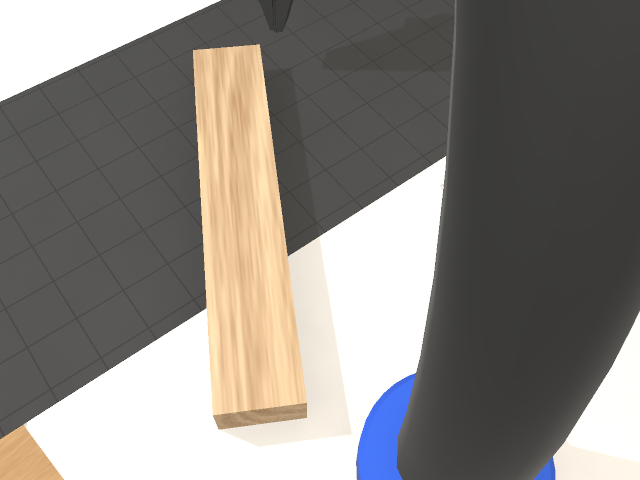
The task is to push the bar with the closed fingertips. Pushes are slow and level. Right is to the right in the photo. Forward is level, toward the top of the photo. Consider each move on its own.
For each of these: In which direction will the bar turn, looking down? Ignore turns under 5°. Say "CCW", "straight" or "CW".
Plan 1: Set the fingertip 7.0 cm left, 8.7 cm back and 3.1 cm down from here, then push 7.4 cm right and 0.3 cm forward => CW
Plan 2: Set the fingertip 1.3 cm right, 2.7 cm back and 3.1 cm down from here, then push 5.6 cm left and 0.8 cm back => CCW
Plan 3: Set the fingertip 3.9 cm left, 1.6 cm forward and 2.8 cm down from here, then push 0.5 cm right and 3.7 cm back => straight
